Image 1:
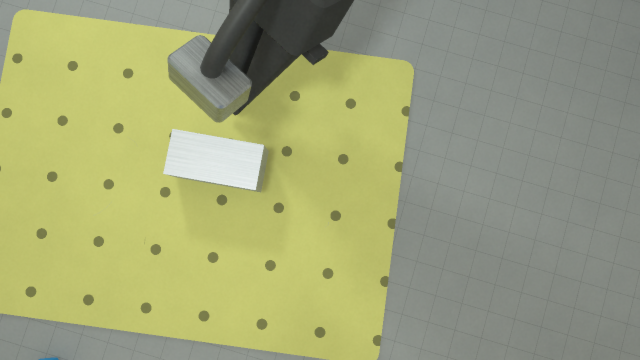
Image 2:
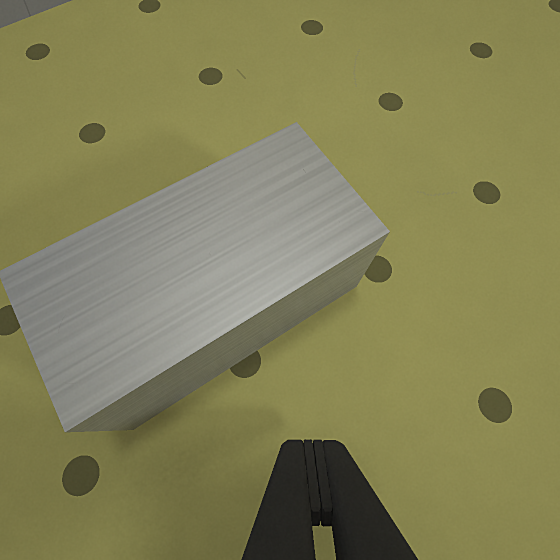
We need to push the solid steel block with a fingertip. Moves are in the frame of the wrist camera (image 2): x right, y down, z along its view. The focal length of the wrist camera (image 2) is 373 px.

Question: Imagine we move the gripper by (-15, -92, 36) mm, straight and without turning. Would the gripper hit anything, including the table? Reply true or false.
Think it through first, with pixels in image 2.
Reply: Path of the gripper's tip: (312, 446) to (258, 131)
Height above the table: 12 mm to 12 mm
After 28 mm, a finger hits the solid steel block at (267, 330).
Answer: true

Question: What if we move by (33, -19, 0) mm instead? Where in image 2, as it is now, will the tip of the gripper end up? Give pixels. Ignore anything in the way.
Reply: (447, 371)
